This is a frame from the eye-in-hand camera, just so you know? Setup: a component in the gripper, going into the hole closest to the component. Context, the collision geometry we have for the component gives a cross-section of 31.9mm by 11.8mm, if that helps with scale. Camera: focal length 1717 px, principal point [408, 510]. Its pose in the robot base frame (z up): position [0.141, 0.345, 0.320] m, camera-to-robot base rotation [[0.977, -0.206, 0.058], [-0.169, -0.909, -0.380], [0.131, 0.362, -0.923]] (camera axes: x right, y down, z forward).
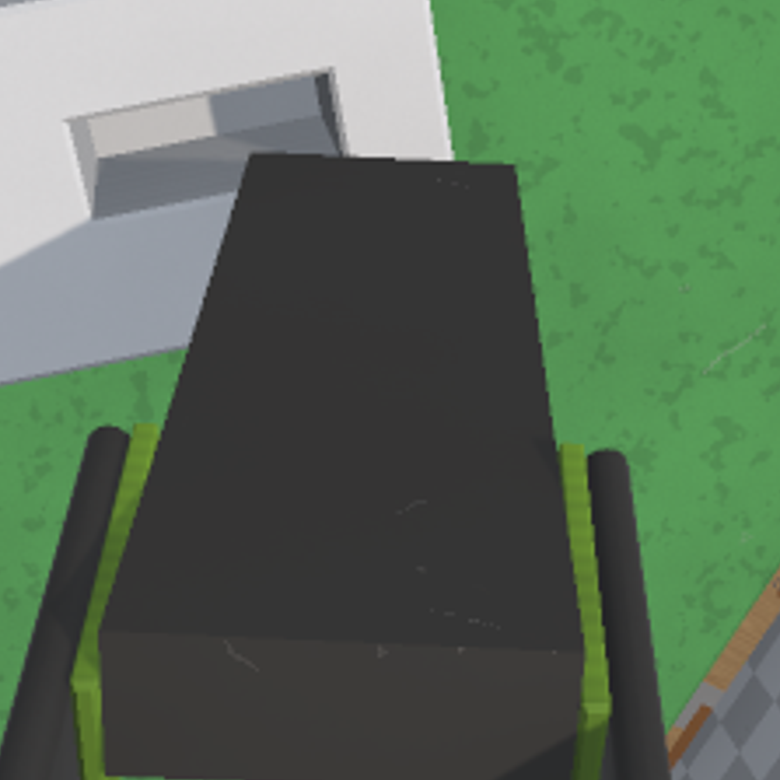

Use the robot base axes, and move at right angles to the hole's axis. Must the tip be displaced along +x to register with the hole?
no
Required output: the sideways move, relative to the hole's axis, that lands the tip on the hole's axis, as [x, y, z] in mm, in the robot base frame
[-19.1, 8.2, 0.6]
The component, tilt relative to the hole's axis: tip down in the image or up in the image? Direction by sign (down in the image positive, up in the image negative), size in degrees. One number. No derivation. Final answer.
-2.8
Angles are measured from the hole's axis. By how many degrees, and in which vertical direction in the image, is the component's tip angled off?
2.8° up
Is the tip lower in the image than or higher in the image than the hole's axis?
lower
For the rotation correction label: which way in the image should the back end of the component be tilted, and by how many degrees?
Right, 8.9°
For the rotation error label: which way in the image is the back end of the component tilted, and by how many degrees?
Left, 8.9°
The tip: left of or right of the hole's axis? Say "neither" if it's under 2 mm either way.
right
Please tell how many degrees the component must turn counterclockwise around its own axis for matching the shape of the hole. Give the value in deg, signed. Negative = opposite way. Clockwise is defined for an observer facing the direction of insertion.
11.7
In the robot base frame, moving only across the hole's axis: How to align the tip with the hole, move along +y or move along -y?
+y
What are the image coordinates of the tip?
[381, 204]
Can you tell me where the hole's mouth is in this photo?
[209, 148]
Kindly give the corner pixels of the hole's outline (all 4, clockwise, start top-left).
[68, 124], [328, 73], [346, 171], [92, 221]
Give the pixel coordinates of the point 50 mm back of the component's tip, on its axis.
[367, 370]
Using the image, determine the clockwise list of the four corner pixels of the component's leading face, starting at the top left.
[250, 151], [515, 164], [508, 257], [250, 244]
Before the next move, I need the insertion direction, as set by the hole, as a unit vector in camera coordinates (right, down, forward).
[-0.14, -0.43, 0.89]
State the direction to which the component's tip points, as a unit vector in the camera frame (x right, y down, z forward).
[0.01, -0.48, 0.88]
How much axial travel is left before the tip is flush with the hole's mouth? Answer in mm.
Can't tell exactly when looking along the axis: probably 3 to 26 mm. A side view would help.
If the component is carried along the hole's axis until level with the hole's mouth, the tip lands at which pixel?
[370, 182]
